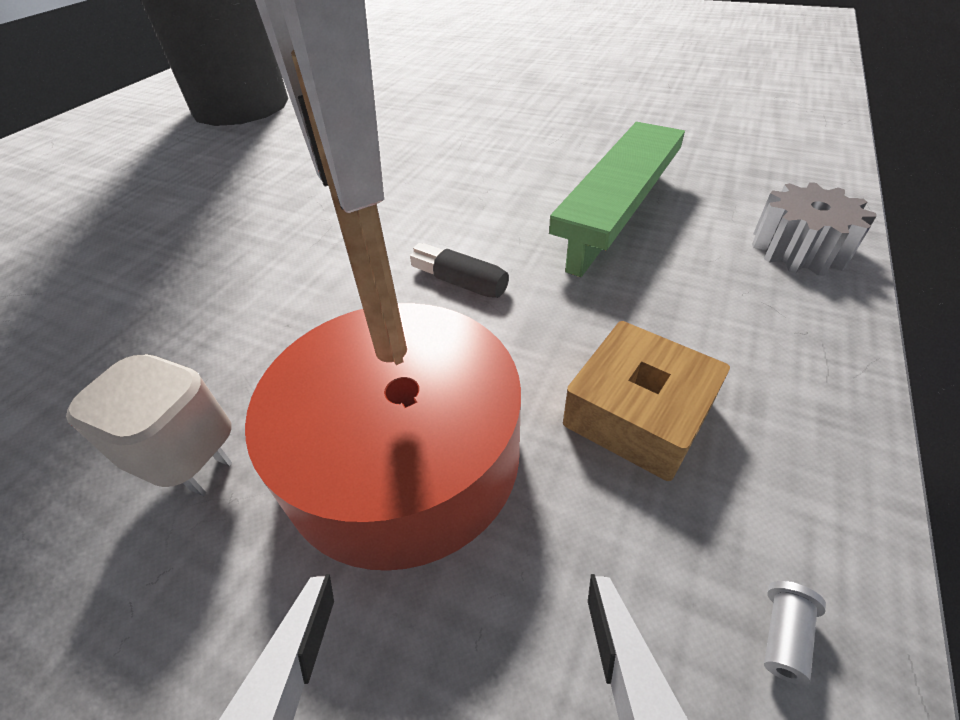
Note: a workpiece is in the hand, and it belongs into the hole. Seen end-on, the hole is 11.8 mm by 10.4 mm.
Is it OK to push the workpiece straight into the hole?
Yes. It's lined up and straight, so guide it straight in.
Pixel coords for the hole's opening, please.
x=401, y=390
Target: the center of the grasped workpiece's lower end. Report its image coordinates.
x=391, y=350
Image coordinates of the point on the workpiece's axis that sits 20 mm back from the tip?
x=378, y=296
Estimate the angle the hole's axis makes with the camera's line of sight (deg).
41
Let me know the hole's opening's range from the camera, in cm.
15.9 cm
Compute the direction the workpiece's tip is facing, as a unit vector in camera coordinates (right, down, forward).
[0.04, 0.68, 0.73]
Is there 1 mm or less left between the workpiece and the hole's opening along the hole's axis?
No
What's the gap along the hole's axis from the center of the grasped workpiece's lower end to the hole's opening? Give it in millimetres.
18.0 mm
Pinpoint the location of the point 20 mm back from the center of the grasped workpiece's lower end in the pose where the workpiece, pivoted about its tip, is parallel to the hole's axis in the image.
x=378, y=296
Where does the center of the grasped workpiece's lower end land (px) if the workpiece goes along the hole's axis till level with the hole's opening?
x=401, y=390
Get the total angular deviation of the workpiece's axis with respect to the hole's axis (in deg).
0
